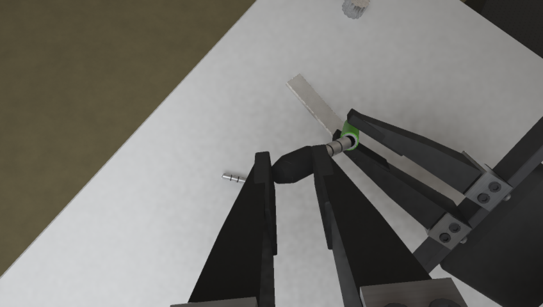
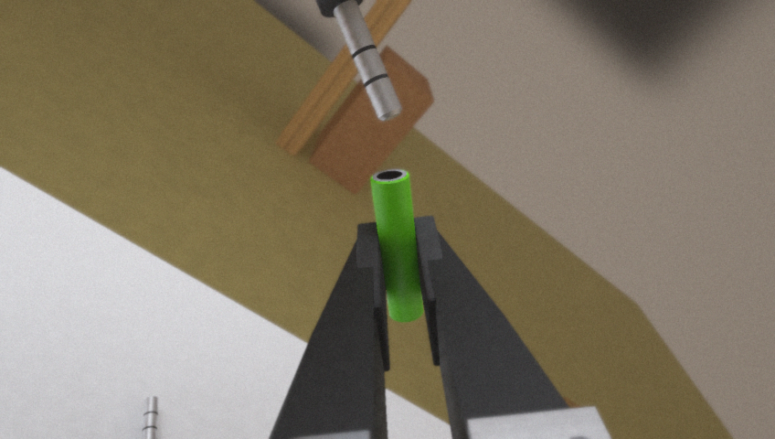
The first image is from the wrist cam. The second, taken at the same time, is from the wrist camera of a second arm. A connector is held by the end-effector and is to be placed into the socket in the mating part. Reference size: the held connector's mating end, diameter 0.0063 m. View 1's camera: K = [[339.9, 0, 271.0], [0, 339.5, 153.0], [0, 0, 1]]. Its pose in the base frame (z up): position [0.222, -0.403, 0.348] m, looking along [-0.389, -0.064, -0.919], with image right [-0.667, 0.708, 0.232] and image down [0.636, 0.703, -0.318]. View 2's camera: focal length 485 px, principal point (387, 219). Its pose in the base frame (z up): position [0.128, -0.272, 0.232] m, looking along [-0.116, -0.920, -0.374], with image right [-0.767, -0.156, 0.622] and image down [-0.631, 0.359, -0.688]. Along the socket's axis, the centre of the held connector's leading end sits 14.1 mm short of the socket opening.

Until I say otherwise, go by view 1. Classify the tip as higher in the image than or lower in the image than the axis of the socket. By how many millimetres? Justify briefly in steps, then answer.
Tip at (346, 142), socket at (348, 141)
Gap along the axis ≈ 14.1 mm
Pushed straight in, it lands at (347, 135)
Its miss has a component of 5.6 px toward the top of the picture
Scale that way ≈ 1.83 px/mm
Offset = 5.6 / 1.83 = 3.1 mm
Answer: higher, 3.1 mm
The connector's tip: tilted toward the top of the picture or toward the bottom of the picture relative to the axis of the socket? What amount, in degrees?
up, 3°
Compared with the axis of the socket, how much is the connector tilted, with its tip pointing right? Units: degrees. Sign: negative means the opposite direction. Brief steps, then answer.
Tip at (346, 142)
50 mm back along its center line: (279, 173)
If it were straight, that would be at (339, 177)
The difference has a component of 61.9 px left
At about 2.68 px/mm, that's 61.9 / 2.68 = 23.1 mm
Its tail end leans asin(23.1 / 50) = 28° that way, so its tip points right
Answer: 28
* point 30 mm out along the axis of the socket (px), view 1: (345, 157)
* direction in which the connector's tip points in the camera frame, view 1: [0.67, -0.26, 0.69]
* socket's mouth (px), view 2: (389, 175)
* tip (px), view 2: (391, 117)
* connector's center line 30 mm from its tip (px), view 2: (343, 4)
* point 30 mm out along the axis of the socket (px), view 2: (374, 51)
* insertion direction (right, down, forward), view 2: [0.12, 0.90, 0.41]
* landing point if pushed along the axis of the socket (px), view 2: (398, 171)
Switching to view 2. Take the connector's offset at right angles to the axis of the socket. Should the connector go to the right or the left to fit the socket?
It should go to the left.
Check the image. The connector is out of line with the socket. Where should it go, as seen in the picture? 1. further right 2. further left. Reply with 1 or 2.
2
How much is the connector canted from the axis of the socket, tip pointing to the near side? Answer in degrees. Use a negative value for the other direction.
23
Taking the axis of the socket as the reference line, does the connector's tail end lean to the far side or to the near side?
far side
